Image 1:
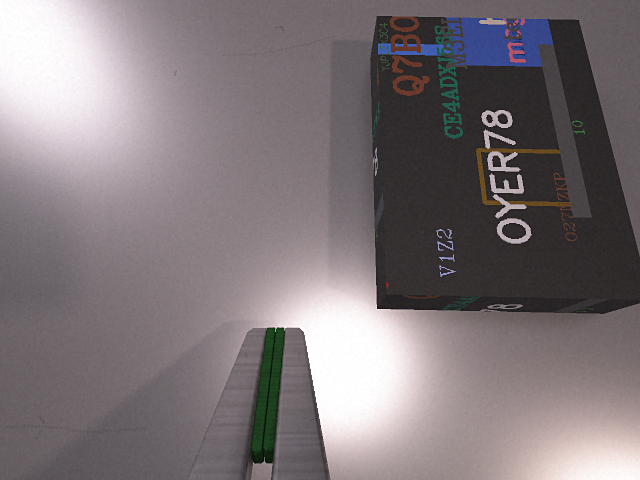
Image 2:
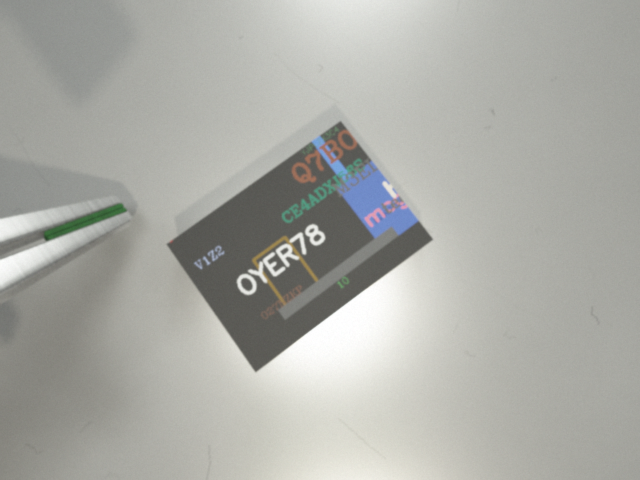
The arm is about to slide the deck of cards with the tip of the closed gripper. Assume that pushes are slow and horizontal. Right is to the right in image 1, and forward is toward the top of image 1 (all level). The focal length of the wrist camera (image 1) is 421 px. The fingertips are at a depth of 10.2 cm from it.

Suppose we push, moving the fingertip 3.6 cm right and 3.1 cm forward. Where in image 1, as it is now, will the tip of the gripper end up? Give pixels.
[413, 218]

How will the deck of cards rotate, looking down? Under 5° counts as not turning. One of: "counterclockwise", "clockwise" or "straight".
counterclockwise

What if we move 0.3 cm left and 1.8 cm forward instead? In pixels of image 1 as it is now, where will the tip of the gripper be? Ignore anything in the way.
[266, 263]

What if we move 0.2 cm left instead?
[268, 333]

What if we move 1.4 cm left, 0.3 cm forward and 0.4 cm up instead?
[216, 318]
